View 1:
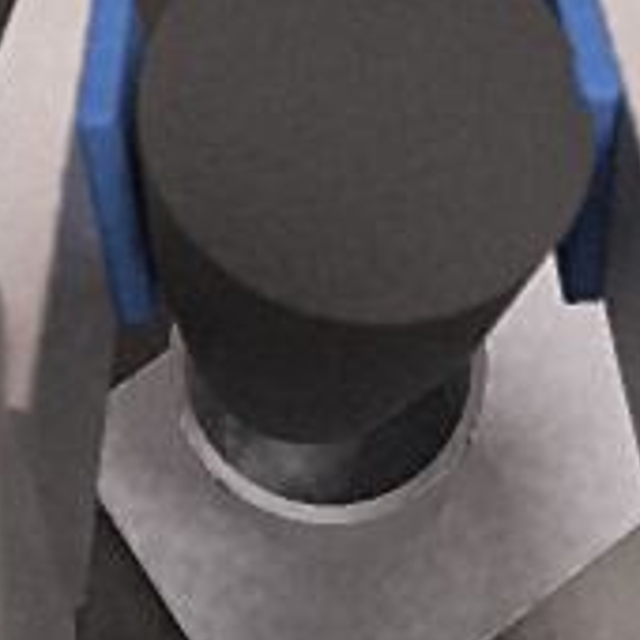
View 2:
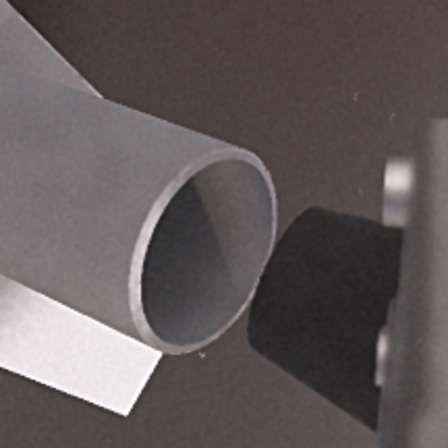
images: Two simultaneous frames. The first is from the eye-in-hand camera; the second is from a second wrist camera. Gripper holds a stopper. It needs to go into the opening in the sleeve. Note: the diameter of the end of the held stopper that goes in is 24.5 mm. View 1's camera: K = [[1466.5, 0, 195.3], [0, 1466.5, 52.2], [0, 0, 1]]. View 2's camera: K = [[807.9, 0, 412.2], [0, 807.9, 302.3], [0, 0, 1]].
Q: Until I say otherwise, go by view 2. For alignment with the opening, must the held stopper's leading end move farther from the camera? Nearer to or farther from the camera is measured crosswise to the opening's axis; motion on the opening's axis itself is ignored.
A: yes
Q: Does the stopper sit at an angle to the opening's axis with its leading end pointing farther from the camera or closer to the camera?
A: closer
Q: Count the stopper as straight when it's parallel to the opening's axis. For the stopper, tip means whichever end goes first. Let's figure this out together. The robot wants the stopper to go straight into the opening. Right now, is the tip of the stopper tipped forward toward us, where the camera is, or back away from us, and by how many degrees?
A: Forward toward us, 10 degrees.
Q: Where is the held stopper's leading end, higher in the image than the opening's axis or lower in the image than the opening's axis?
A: higher
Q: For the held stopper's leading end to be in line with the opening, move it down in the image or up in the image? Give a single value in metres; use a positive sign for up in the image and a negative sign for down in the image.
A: -0.0008
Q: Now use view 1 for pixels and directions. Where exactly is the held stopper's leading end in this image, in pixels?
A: [306, 325]
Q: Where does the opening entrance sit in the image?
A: [325, 356]
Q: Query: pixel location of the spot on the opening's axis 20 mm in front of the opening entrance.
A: [317, 299]
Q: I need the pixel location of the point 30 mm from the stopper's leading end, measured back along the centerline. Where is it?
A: [351, 160]
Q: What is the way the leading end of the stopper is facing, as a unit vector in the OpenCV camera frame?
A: [-0.03, 0.50, 0.87]
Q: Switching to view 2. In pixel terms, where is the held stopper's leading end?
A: [290, 279]
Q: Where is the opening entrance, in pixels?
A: [213, 254]
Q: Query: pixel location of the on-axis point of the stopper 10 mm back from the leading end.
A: [364, 312]
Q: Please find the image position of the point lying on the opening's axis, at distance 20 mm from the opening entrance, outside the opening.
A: [346, 310]
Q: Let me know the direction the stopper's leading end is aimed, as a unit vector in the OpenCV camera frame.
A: [-0.90, -0.40, 0.18]
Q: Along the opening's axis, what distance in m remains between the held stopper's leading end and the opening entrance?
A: 0.0119 m
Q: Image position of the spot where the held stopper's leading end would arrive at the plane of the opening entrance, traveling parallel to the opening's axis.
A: [212, 246]
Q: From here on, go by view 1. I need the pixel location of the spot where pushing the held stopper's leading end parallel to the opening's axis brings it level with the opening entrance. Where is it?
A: [312, 356]
